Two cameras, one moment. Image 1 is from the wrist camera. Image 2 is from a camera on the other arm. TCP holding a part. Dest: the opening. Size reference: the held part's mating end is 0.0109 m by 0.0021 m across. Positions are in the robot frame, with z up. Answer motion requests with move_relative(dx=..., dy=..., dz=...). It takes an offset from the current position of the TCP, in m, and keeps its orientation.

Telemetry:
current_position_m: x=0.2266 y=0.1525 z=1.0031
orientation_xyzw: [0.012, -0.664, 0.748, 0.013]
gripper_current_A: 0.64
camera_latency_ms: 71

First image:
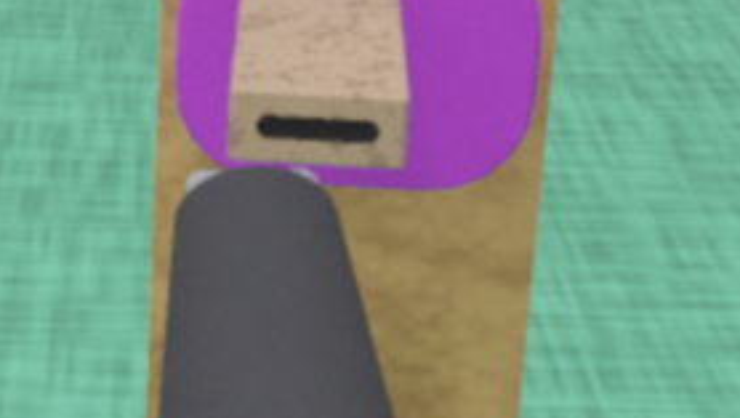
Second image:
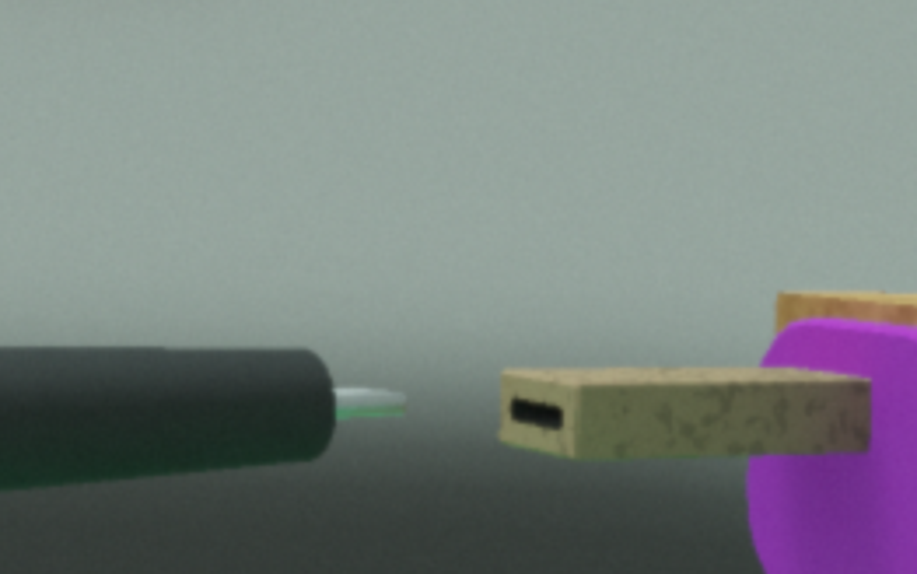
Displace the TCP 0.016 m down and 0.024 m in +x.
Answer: move_relative(dx=0.0240, dy=0.0000, dz=-0.0160)
